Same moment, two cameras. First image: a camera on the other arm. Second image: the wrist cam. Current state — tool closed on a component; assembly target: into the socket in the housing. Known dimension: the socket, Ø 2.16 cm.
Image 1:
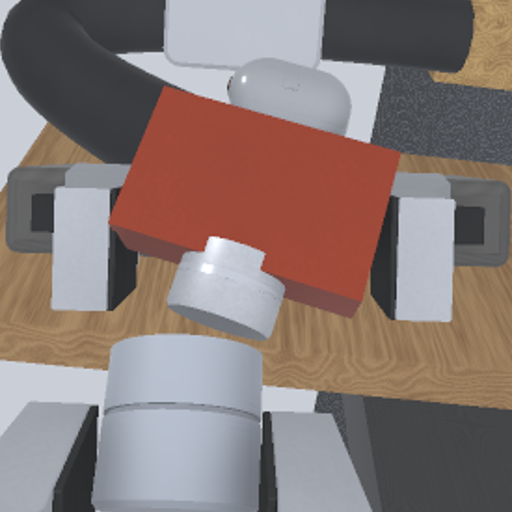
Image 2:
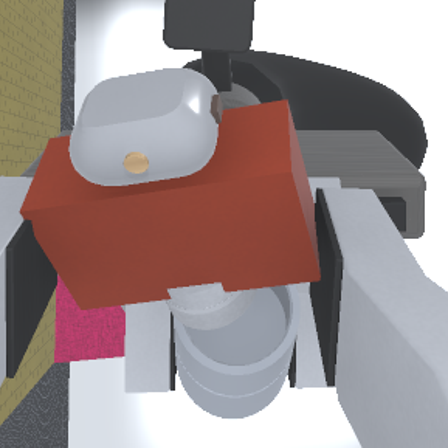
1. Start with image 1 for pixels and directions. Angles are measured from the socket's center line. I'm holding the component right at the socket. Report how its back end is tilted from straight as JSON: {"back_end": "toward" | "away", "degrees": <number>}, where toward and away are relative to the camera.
{"back_end": "toward", "degrees": 9}
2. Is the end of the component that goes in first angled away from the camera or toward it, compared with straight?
away
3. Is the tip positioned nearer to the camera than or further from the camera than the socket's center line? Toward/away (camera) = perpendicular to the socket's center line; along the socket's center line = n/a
nearer
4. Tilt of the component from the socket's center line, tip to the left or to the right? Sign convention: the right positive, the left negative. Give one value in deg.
-15
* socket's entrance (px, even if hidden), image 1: [187, 355]
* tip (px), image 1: [217, 322]
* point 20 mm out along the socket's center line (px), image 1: [196, 244]
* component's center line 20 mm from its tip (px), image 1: [253, 216]
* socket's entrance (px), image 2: [236, 303]
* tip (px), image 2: [214, 283]
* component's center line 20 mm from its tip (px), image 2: [185, 217]
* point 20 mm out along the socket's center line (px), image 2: [241, 251]
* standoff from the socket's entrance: 0.53 cm
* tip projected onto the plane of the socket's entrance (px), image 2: [213, 296]
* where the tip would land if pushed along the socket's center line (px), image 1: [215, 354]
